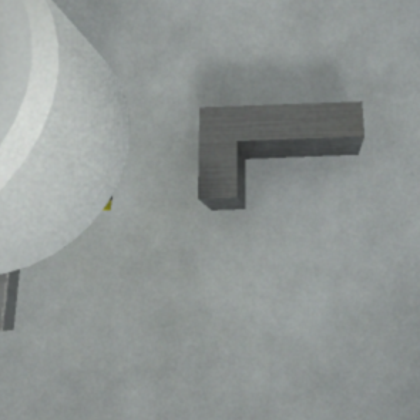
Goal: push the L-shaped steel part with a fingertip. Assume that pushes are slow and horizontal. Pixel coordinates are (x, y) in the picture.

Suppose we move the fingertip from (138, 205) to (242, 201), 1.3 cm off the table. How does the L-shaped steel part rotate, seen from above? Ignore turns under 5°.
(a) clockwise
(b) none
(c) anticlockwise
c
